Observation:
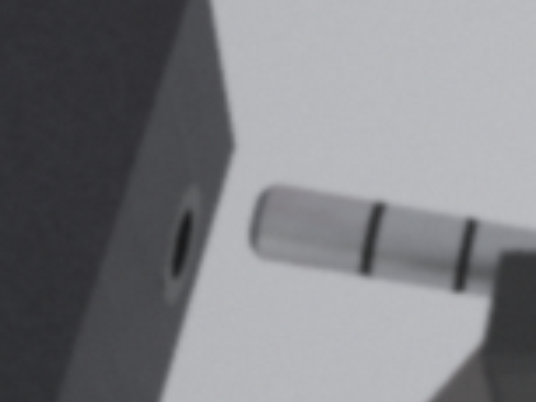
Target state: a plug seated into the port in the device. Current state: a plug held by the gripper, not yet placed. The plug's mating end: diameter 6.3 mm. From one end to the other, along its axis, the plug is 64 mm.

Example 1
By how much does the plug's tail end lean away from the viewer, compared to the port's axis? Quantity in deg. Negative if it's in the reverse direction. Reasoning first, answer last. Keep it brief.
If it were straight, the plug would be seen about 81° from end-on
It's seen about 81° from end-on
Its tail end leans 81 - 81 = 0°
Answer: 0
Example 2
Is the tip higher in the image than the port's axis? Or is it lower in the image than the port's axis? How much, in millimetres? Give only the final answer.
3.2 mm higher
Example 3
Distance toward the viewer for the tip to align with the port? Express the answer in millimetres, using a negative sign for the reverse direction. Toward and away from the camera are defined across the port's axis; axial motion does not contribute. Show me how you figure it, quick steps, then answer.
Tip at (255,218), port at (181,244)
Gap along the axis ≈ 9.5 mm
Pushed straight in, it lands at (133,199)
Its miss has a component of 56.2 px toward the viewer
Scale that way ≈ 2.56 px/mm
Offset = 56.2 / 2.56 = 22.0 mm
Answer: -22.0
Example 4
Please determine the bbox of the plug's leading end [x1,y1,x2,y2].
[248, 192, 263, 245]
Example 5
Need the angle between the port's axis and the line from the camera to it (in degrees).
79
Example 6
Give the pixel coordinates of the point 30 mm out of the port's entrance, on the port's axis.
(504,294)
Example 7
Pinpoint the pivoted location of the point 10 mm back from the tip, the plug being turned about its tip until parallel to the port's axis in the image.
(381,238)
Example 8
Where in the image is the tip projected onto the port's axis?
(286,260)
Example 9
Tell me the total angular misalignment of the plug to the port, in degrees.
1
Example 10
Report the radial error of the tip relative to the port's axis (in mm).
22.2
